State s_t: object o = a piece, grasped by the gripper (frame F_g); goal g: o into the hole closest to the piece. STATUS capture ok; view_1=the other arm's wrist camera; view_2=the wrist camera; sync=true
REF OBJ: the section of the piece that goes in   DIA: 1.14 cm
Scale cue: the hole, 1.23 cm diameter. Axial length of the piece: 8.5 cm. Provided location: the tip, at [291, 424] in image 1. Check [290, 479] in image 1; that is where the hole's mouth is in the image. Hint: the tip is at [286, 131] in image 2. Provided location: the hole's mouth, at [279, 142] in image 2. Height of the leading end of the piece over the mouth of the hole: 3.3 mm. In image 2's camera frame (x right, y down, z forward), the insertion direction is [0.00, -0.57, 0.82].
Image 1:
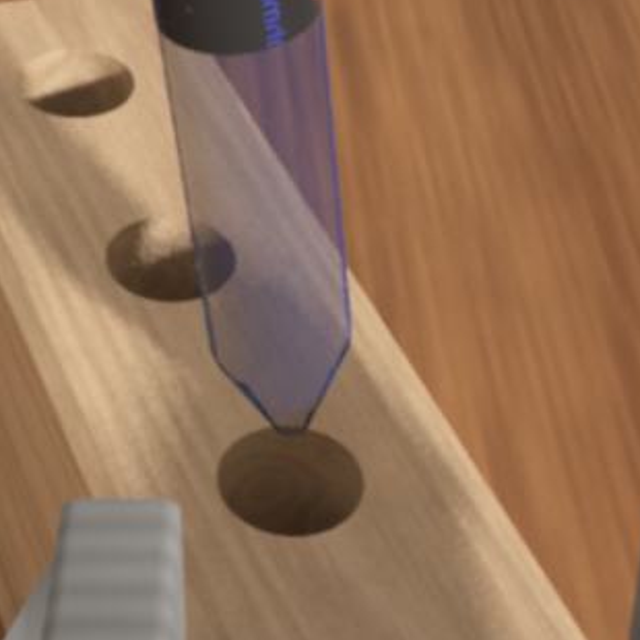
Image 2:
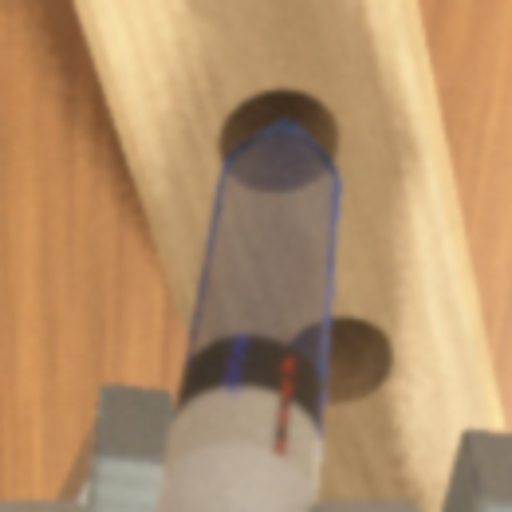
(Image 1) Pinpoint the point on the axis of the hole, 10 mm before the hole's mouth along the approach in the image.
[299, 395]

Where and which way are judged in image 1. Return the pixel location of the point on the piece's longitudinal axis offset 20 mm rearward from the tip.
[268, 245]

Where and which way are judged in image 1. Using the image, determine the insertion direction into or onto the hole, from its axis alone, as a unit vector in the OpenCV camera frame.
[-0.07, 0.75, 0.65]

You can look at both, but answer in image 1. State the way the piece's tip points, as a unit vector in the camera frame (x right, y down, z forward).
[0.09, 0.74, 0.67]

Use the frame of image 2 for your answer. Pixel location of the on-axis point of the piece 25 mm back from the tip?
[267, 273]

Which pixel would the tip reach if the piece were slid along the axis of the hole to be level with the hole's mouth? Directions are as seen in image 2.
[283, 115]

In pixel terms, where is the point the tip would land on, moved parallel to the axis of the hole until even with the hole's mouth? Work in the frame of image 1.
[288, 451]

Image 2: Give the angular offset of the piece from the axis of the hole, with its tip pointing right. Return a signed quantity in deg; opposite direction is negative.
9

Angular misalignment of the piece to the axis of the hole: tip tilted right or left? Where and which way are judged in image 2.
right

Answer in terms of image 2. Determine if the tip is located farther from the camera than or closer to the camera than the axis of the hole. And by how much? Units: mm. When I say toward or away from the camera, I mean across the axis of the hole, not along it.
3 mm closer

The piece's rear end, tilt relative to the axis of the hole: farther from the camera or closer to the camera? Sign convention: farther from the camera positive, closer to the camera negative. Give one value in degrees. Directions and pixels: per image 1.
-2
